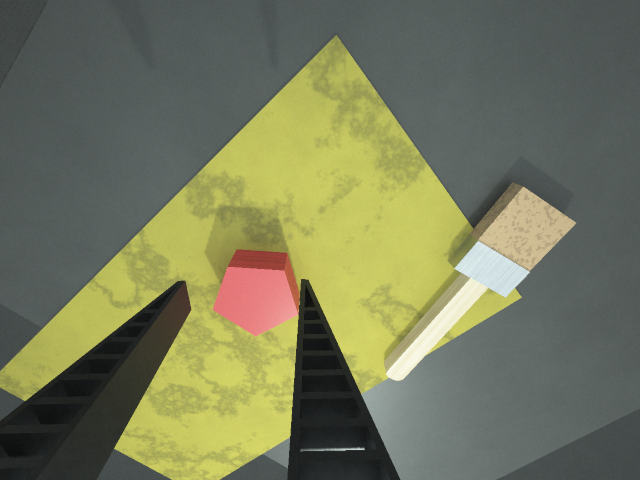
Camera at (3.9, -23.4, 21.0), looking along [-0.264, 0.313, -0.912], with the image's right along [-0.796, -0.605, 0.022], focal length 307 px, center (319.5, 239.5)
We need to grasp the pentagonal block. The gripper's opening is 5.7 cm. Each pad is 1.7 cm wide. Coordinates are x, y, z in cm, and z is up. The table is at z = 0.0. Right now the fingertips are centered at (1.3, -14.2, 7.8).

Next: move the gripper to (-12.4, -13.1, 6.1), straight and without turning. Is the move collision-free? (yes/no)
yes

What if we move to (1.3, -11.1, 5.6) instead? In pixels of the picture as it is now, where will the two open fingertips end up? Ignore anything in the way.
(177, 309) and (272, 308)

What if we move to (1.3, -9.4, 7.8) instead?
(147, 354) and (250, 352)
